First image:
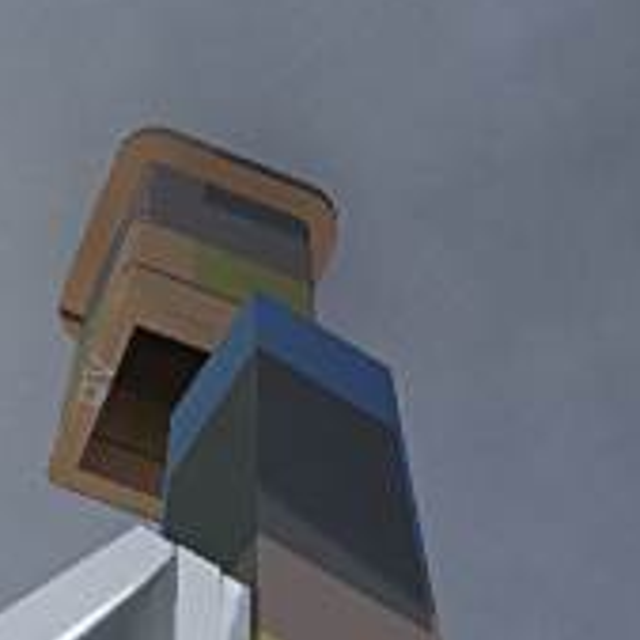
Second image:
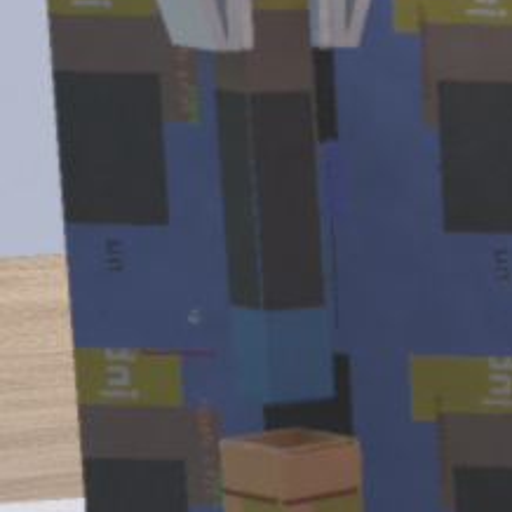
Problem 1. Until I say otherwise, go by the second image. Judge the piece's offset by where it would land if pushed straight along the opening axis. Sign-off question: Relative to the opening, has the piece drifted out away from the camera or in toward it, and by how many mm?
Out away from the camera, 6.9 mm

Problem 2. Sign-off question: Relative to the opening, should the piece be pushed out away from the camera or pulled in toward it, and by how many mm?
In toward the camera, 6.9 mm
